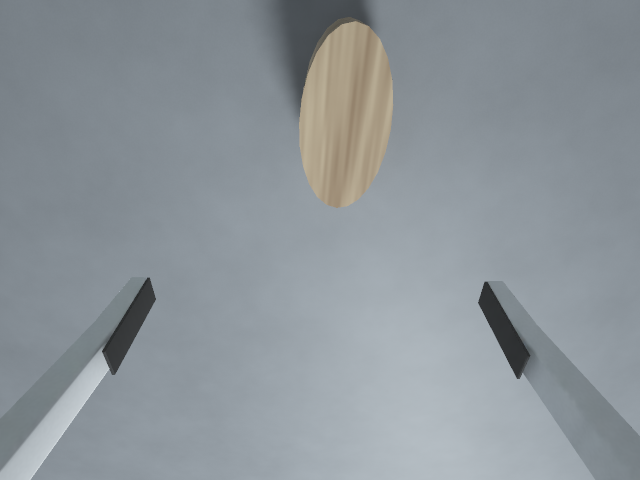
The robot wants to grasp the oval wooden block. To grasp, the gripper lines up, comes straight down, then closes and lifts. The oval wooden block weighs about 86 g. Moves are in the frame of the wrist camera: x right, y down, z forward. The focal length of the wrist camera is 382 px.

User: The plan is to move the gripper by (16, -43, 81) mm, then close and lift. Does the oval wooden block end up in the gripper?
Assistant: No.

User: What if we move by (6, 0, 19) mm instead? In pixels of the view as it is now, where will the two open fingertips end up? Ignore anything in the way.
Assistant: (192, 281) and (476, 285)

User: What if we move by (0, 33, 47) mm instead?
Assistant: (199, 349) and (436, 351)

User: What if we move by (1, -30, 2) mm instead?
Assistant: (158, 197) and (481, 200)

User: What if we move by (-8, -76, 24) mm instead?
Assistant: (161, 86) and (435, 90)

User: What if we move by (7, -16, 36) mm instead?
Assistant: (206, 239) and (460, 242)

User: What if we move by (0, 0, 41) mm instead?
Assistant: (194, 276) and (440, 279)

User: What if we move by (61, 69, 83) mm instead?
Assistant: (332, 395) and (528, 397)
